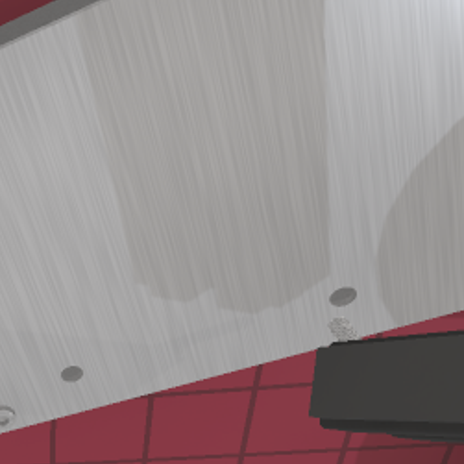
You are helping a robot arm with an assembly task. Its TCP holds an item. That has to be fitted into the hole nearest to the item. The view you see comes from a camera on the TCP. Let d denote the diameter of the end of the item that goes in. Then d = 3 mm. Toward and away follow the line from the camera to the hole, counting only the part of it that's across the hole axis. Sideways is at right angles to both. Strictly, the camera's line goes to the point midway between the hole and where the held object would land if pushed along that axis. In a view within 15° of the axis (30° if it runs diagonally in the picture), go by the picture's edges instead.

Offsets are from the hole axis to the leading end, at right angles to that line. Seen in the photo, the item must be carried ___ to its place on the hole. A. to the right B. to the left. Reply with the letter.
A
